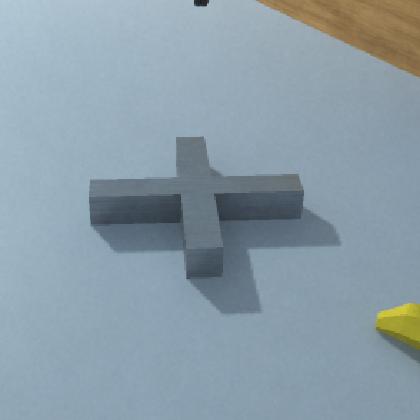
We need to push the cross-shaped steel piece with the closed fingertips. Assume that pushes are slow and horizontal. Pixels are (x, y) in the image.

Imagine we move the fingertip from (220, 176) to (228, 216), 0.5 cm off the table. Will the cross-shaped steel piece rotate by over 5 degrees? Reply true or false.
true
